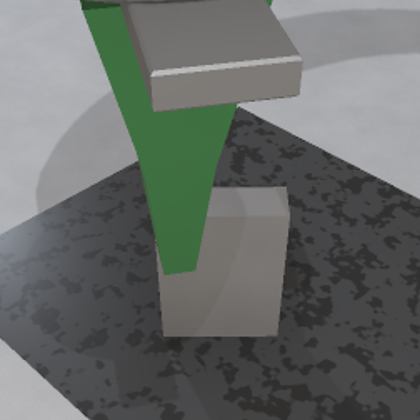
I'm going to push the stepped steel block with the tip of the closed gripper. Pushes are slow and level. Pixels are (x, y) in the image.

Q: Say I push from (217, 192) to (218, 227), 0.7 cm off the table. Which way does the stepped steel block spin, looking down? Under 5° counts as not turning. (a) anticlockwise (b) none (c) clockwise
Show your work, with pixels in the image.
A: In the image, it goes mostly down.
The center of mass is at (219, 260). Projected to the push's height, it's at (219, 285).
The push's line passes through the center of mass.
Pushing down, through the center of mass, slides it with almost no turn.
Answer: b
